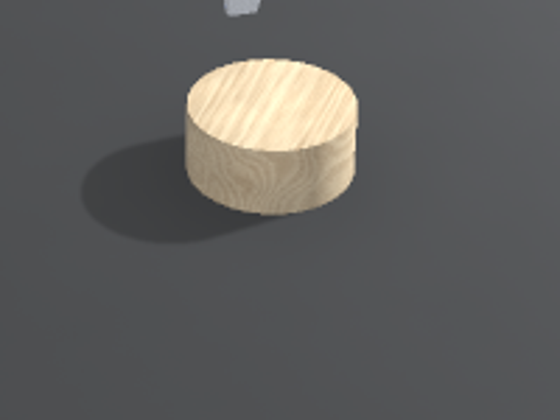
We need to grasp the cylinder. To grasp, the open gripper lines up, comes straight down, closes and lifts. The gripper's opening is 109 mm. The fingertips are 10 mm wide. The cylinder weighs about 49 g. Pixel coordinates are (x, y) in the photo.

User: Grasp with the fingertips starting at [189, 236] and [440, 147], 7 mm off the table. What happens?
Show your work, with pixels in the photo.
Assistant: Way in: clear.
The fingers overlap it by 20 mm from their tips.
They meet a corner or a slope.
That's too steep for friction to hold.
Answer: It slips out as the fingers close.
